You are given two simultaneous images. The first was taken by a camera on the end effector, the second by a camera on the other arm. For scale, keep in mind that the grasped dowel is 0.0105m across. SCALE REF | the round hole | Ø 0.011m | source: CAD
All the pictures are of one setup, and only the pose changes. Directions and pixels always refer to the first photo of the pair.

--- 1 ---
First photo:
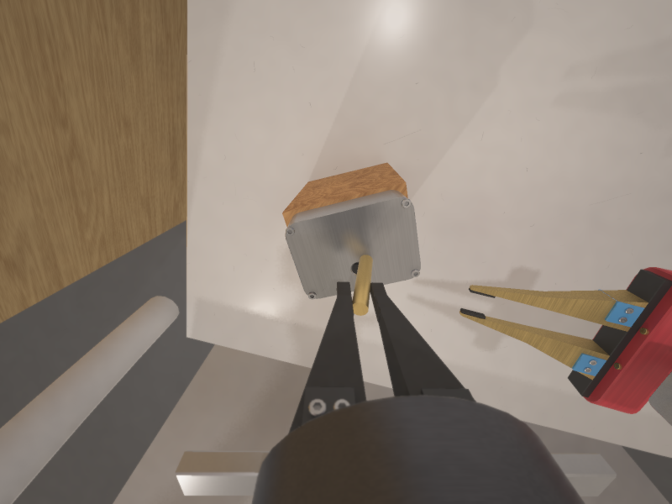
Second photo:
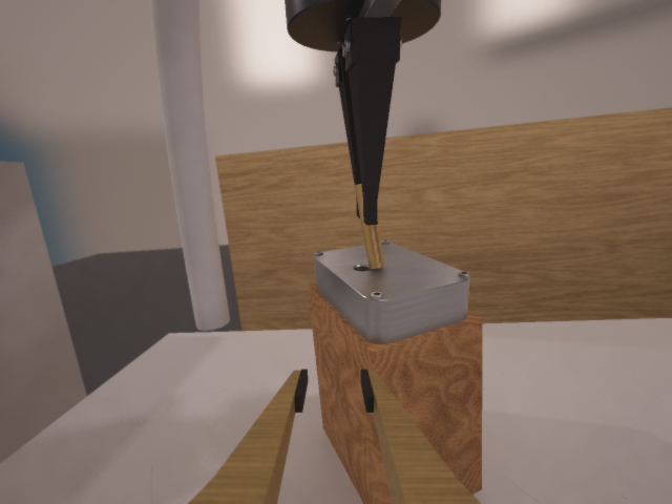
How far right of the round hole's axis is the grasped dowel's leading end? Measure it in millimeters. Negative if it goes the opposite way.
7.3
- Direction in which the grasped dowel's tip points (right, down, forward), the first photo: [0.18, -0.50, 0.85]

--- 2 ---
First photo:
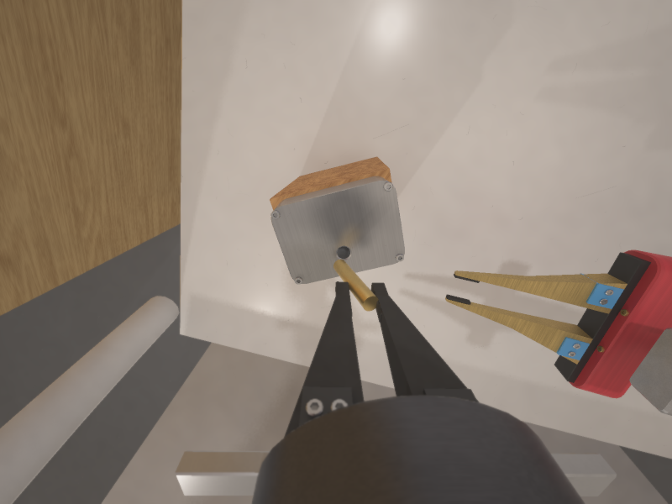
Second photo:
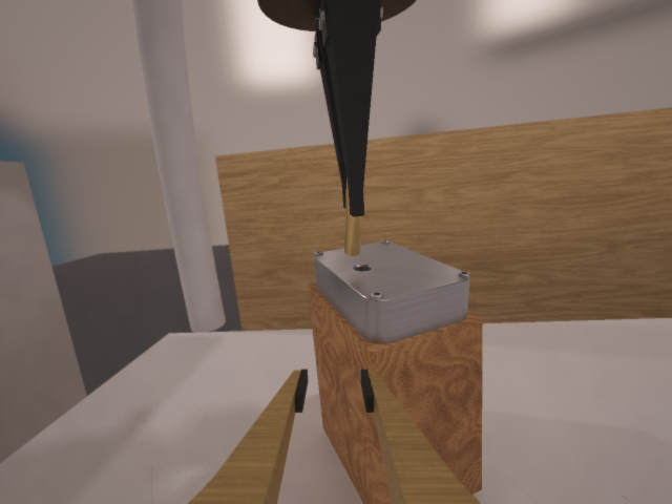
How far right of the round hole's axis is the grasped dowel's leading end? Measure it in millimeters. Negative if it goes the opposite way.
-4.2
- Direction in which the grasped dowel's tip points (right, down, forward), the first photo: [-0.33, -0.37, 0.87]
